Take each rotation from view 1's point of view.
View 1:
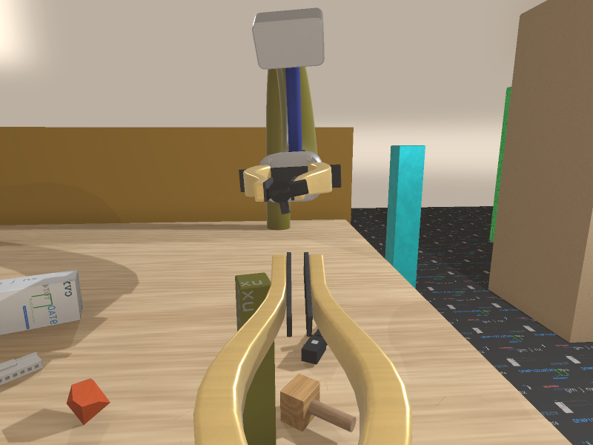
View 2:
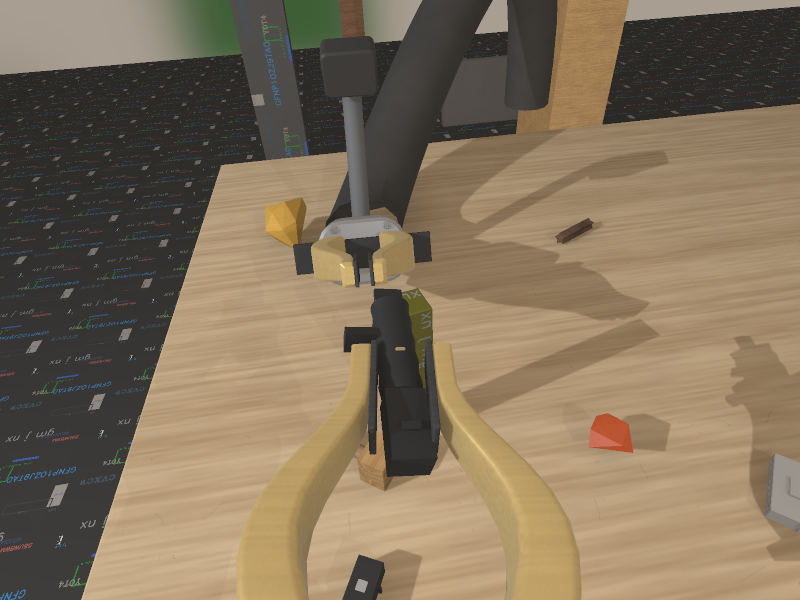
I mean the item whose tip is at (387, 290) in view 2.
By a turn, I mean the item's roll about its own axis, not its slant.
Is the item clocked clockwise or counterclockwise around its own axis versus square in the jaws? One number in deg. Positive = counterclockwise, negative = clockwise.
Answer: 9
